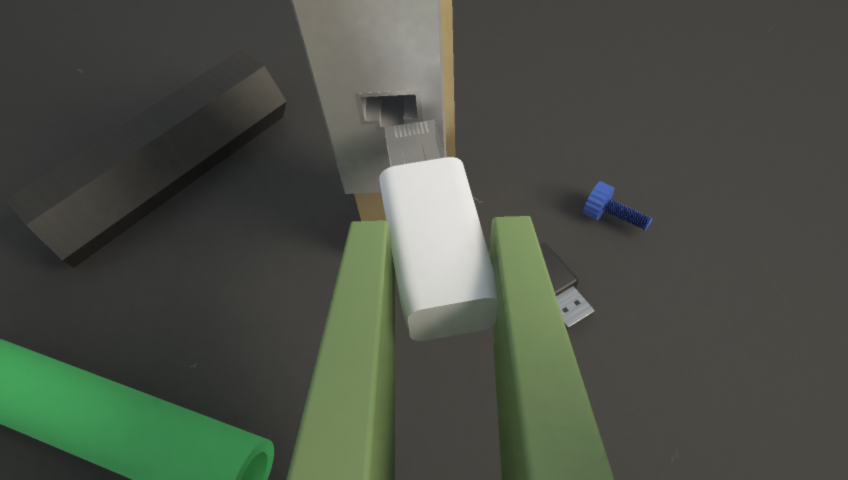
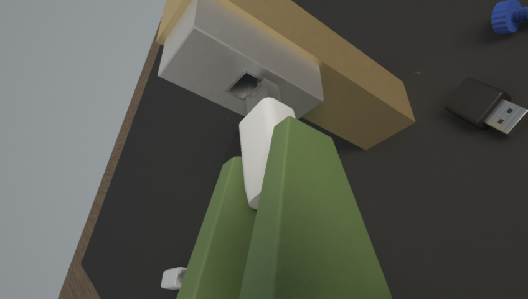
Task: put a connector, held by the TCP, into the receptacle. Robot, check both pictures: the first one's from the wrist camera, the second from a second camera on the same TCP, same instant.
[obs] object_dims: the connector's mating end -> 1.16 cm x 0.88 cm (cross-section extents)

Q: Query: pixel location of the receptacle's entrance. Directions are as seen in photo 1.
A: [389, 107]

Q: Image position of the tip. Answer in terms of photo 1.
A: [410, 133]

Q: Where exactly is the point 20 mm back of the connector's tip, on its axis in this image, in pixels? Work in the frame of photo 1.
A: [425, 200]

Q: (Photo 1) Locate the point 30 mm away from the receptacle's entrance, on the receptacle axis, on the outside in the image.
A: [386, 214]

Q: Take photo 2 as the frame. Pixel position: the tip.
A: [261, 91]

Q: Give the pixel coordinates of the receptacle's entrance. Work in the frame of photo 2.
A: [244, 86]

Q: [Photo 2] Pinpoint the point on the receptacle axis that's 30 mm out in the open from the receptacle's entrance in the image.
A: [243, 150]

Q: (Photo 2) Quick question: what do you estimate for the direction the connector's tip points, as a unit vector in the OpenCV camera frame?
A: [-0.11, -0.74, 0.66]

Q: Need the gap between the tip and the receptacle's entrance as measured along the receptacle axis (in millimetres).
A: 3.4

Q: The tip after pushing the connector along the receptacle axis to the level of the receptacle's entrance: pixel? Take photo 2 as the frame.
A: [261, 85]

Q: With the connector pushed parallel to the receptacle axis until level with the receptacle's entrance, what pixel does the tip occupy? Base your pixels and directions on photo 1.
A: [410, 122]

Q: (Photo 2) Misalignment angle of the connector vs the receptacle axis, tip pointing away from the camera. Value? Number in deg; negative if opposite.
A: 7.9

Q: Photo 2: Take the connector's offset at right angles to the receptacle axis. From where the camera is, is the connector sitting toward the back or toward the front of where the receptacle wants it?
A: front

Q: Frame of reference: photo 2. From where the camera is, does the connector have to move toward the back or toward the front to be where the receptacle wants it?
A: back

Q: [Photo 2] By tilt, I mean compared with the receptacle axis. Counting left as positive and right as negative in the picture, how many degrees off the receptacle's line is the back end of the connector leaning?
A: -5.5°

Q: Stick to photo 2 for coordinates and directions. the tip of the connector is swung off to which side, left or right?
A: left
